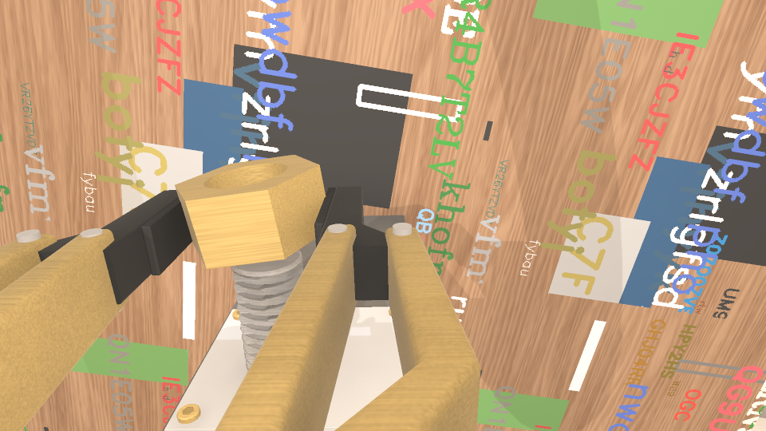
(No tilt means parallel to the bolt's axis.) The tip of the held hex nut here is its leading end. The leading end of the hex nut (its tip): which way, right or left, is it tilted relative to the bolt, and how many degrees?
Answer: Right, 7°

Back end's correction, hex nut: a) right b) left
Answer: a

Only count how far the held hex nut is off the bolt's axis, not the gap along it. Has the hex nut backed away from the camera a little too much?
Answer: No
